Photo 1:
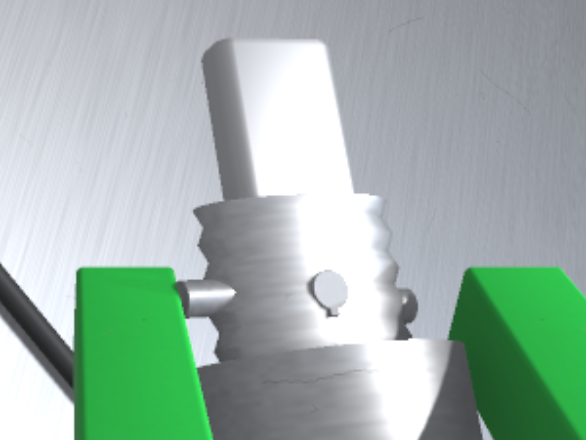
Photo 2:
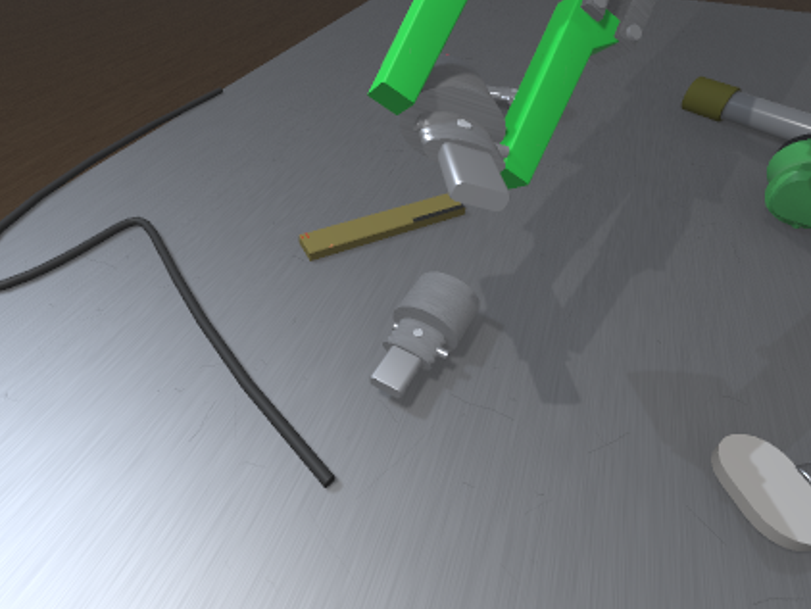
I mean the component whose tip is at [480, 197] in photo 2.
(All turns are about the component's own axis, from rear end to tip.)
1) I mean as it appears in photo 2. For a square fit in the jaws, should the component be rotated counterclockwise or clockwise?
Clockwise
